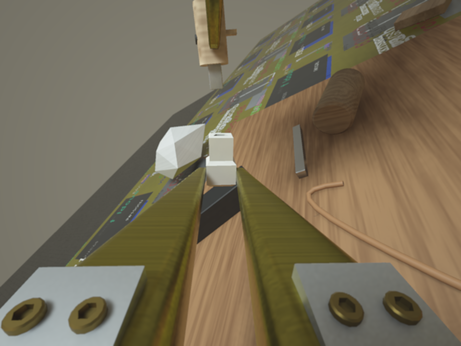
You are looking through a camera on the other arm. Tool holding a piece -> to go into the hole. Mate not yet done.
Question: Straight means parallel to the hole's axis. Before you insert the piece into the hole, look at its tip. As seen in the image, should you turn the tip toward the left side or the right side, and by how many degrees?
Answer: The left side, 6 degrees
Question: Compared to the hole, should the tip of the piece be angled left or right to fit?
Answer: Left.
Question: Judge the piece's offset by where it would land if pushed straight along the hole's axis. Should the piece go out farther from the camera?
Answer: No
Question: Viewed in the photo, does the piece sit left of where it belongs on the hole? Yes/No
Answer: Yes
